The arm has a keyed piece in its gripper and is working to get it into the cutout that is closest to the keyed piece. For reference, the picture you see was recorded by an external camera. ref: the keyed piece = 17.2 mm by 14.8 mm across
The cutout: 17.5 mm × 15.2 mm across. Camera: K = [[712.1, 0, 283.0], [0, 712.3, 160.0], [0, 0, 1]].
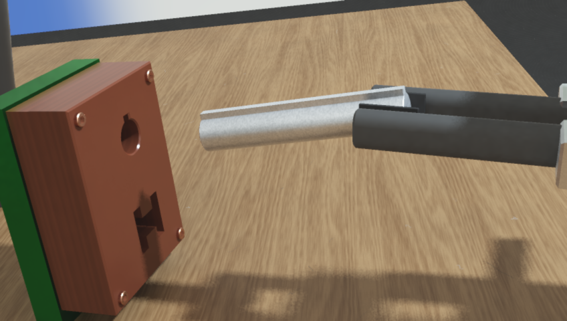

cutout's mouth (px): [131, 136]
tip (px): [207, 134]
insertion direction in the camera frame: [-0.94, -0.02, 0.33]
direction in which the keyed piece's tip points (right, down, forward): [-0.93, 0.09, 0.37]
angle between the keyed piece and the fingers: 11.3 degrees
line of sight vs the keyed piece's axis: 62.6 degrees
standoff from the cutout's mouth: 36 mm
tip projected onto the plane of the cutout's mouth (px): [132, 133]
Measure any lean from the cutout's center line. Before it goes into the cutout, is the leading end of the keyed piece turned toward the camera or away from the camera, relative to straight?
away
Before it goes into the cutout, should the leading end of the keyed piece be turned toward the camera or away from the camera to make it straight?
toward
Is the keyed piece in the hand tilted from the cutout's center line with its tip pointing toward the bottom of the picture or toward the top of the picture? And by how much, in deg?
down, 6.1 degrees
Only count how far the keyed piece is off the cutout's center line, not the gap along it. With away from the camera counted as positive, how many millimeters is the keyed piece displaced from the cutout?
1 mm
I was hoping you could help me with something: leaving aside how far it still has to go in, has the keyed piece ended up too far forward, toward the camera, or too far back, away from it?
back
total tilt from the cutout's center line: 6.4 degrees
